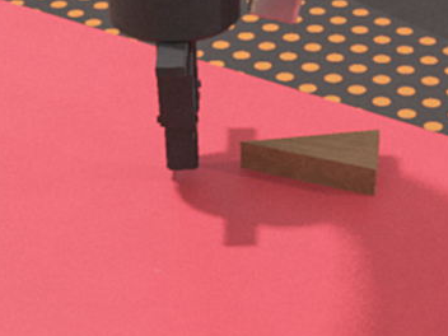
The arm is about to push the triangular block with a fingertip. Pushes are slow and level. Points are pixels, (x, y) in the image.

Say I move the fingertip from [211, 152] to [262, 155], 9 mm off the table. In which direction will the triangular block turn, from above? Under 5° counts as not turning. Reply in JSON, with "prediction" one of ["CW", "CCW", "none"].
{"prediction": "none"}
